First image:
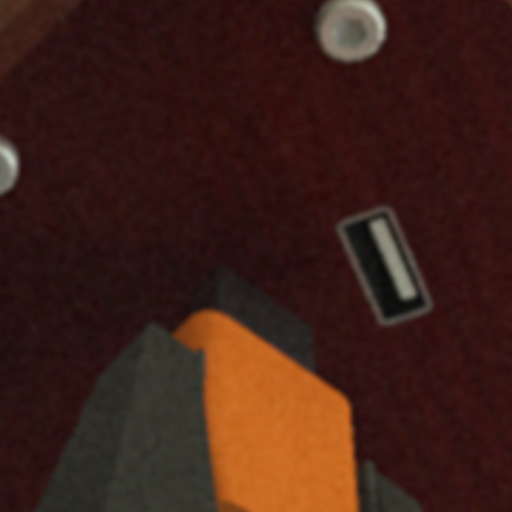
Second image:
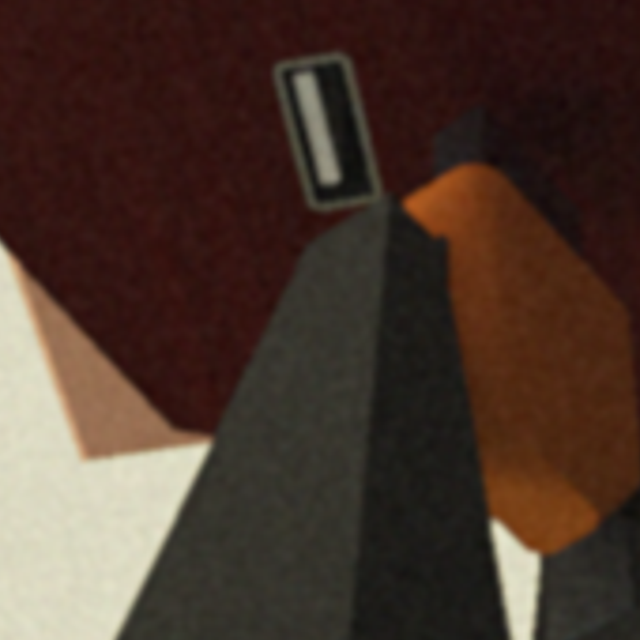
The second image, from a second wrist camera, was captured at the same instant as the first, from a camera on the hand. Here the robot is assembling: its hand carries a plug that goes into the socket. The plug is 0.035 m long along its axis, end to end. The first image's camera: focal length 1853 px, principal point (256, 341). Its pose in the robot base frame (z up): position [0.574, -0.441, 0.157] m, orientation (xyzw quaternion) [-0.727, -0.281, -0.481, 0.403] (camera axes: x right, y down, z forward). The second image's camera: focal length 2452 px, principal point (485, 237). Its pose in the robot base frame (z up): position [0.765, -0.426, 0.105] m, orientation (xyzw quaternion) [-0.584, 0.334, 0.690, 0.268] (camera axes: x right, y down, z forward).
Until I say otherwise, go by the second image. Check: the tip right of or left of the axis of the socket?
right
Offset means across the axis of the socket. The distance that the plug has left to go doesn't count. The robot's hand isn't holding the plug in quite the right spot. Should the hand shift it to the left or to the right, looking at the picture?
It should shift it to the left.
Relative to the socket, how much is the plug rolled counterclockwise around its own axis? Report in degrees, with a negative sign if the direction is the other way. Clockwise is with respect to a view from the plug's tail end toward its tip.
27
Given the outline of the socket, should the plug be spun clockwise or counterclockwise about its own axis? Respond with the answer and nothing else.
clockwise
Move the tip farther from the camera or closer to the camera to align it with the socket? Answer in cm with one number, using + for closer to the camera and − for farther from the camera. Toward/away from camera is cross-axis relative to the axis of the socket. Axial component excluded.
0.02
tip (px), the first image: (252, 309)
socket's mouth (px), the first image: (385, 266)
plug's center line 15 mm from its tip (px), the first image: (253, 402)
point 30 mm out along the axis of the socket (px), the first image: (408, 458)
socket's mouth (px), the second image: (328, 133)
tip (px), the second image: (508, 172)
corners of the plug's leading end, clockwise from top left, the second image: (433, 133), (482, 100), (582, 210), (533, 240)
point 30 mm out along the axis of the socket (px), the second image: (307, 387)
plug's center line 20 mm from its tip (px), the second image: (513, 340)
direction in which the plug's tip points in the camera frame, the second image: [-0.01, -0.58, 0.82]
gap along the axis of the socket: 0.42 cm
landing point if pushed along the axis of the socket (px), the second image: (507, 140)
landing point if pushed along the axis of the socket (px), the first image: (251, 285)
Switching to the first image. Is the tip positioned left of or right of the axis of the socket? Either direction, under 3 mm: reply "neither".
left
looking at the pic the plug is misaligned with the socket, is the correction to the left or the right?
to the right
